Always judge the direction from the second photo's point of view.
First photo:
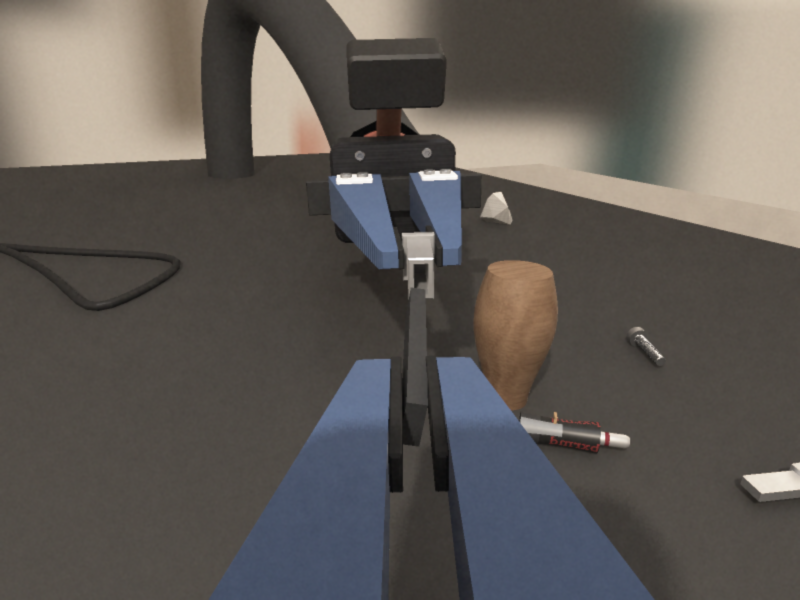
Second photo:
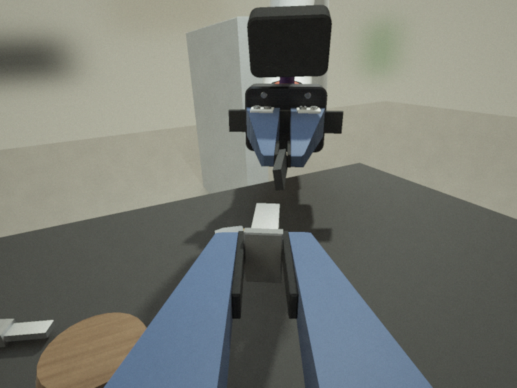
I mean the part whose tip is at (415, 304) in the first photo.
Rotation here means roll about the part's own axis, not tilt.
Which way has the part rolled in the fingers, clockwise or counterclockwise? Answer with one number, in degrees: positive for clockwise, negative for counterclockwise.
-10
